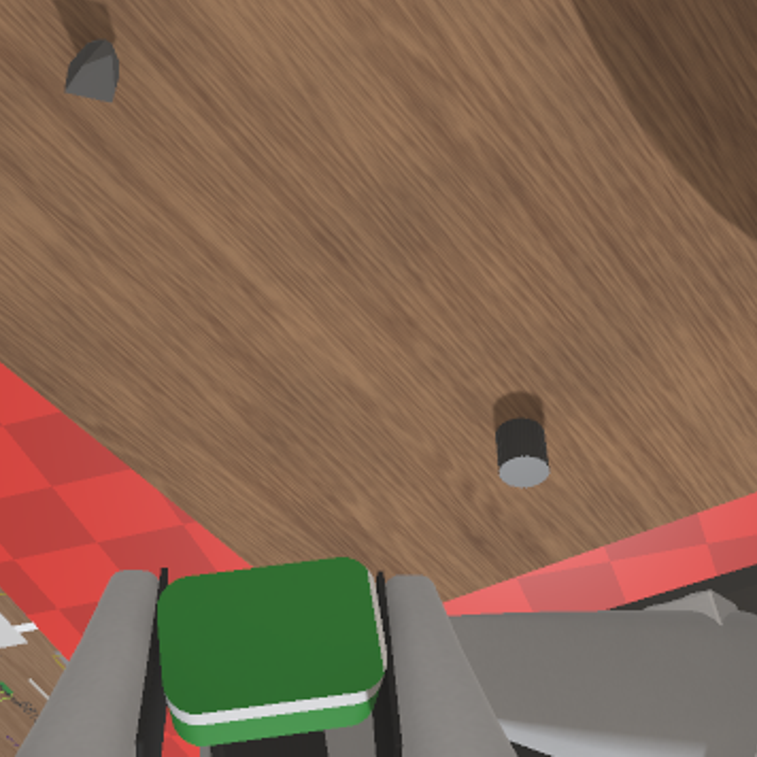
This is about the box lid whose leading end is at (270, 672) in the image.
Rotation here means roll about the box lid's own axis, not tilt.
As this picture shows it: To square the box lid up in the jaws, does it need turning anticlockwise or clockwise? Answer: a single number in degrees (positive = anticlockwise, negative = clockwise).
-8
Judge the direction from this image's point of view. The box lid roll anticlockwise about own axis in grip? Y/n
Yes
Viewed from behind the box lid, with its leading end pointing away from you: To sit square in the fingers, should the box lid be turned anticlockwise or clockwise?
Clockwise
